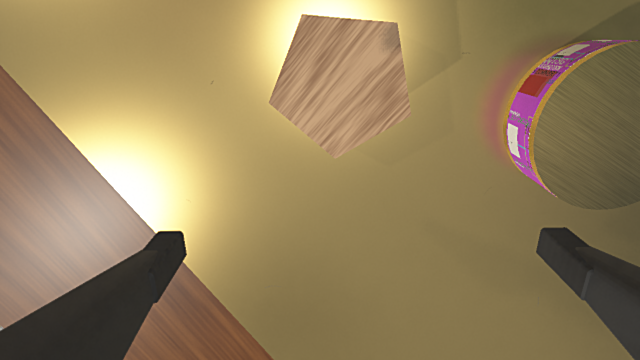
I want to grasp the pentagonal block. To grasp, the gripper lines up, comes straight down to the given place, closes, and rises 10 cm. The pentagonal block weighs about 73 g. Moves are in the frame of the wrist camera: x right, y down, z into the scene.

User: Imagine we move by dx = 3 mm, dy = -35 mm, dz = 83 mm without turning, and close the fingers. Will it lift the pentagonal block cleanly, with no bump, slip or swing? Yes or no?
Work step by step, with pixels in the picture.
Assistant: Open fingertips: (248, 147) and (449, 145)
Their height above the table: 36 mm
Way in: clear.
The fingers overlap it by 4 mm from their tips.
They meet a corner or a slope.
That's too steep for friction to hold.
Answer: No

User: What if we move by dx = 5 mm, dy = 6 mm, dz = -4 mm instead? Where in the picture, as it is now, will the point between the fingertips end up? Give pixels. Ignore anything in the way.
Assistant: (379, 264)

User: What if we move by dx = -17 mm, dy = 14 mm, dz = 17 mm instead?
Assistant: (304, 276)

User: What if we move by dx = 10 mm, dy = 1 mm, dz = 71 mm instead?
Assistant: (365, 219)

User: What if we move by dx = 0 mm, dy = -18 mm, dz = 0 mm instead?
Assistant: (360, 179)

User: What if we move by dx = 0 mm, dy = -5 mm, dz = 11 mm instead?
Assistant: (356, 222)

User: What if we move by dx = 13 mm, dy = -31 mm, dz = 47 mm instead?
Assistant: (379, 147)
